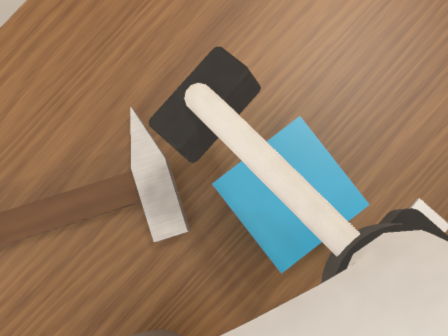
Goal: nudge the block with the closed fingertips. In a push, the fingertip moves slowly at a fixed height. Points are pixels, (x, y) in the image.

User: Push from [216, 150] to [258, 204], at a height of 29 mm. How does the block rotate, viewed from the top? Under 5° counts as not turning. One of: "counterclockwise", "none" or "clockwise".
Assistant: counterclockwise
